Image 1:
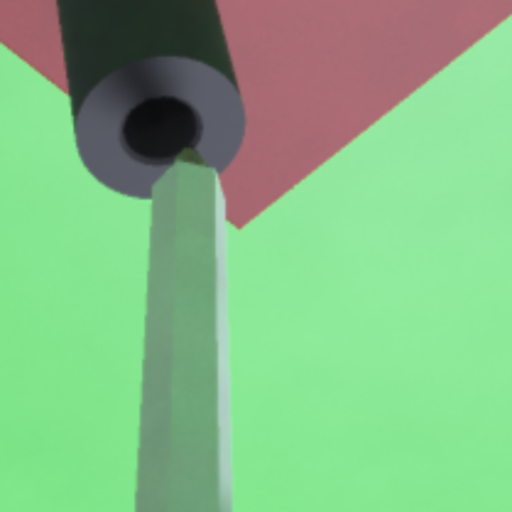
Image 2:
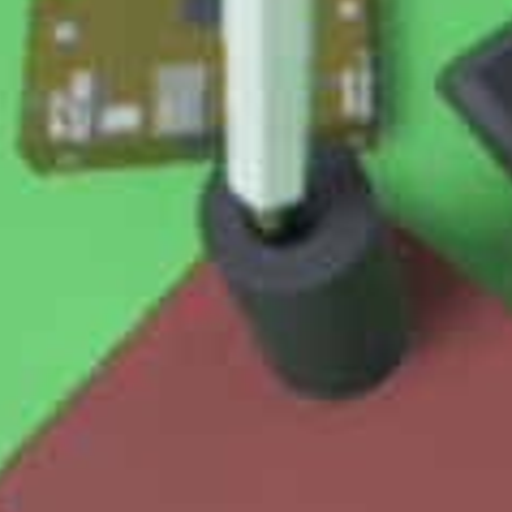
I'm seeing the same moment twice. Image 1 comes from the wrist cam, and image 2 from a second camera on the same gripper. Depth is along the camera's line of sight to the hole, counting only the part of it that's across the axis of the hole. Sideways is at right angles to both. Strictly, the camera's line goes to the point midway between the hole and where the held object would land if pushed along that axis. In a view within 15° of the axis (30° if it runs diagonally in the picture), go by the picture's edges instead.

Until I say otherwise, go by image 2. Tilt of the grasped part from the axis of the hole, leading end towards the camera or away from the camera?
towards
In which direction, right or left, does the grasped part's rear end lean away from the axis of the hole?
right
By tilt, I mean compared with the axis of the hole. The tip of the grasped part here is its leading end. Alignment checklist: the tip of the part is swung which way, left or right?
left
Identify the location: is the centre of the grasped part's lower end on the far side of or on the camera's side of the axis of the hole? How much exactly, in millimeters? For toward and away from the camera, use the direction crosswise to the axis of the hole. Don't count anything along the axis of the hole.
3 mm to the camera's side
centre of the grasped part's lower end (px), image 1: (189, 146)
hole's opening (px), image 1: (160, 131)
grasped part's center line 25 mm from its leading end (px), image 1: (188, 232)
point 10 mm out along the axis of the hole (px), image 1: (169, 174)
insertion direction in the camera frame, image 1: [-0.12, -0.75, 0.65]
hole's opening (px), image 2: (284, 207)
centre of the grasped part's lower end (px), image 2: (269, 233)
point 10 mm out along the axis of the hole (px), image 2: (272, 177)
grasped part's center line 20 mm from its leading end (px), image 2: (269, 150)
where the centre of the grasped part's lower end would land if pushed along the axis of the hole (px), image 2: (271, 237)
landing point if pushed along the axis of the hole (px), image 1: (188, 141)
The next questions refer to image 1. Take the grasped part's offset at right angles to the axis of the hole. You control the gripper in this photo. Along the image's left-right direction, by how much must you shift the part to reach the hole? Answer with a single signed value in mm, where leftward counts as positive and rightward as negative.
+4 mm
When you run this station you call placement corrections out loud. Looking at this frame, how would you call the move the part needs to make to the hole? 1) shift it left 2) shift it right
1
